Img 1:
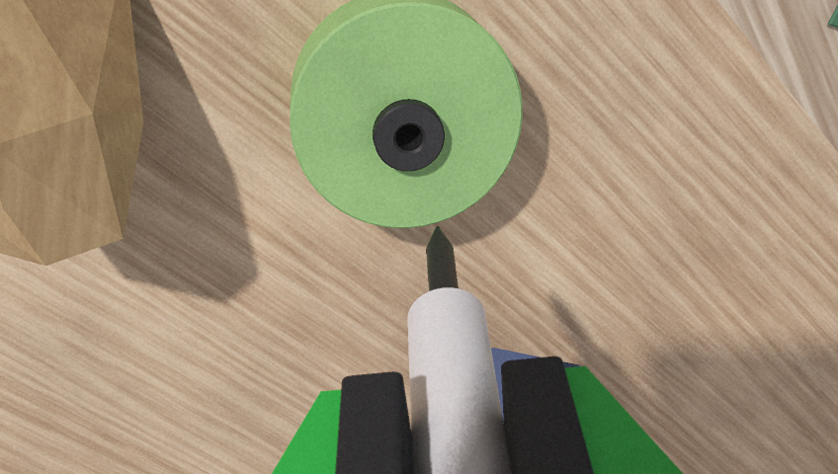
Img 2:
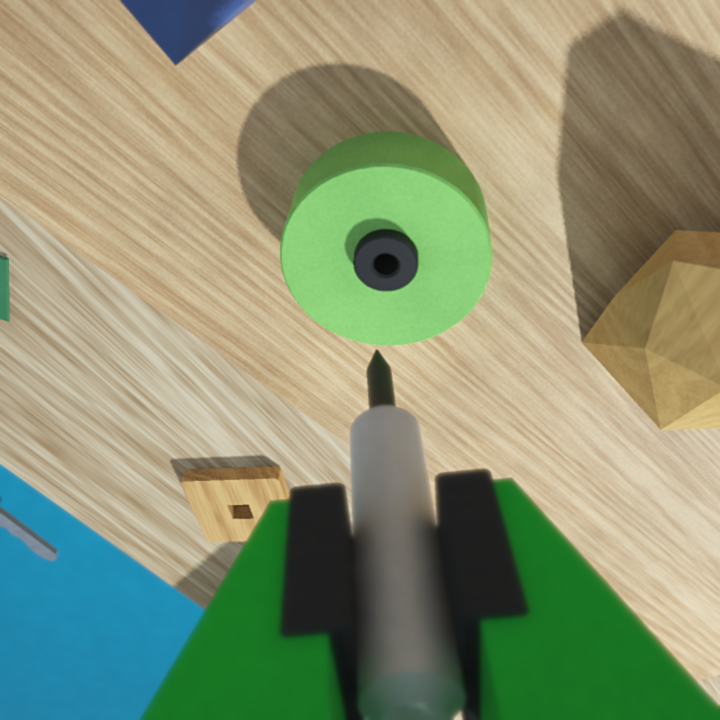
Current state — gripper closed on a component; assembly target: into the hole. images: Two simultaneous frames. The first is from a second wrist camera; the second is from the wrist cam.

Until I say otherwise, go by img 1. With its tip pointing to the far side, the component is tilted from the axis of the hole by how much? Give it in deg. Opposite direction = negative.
-4
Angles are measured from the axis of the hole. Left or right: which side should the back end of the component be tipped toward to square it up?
Right
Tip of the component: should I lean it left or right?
Left.
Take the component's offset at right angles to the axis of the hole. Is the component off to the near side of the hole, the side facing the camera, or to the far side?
far
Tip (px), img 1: (437, 227)
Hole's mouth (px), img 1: (409, 138)
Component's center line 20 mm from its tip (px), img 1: (445, 304)
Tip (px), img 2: (376, 350)
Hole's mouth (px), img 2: (385, 265)
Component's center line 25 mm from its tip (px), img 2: (385, 441)
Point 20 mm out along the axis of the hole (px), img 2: (380, 320)
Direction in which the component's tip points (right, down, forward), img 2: [-0.03, -0.55, 0.83]
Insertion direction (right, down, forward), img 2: [0.07, -0.65, 0.76]
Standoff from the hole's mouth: 33.9 mm
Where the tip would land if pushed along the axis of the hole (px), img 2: (385, 252)
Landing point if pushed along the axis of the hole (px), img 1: (410, 155)
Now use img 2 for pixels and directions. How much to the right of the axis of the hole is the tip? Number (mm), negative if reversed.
-0.3
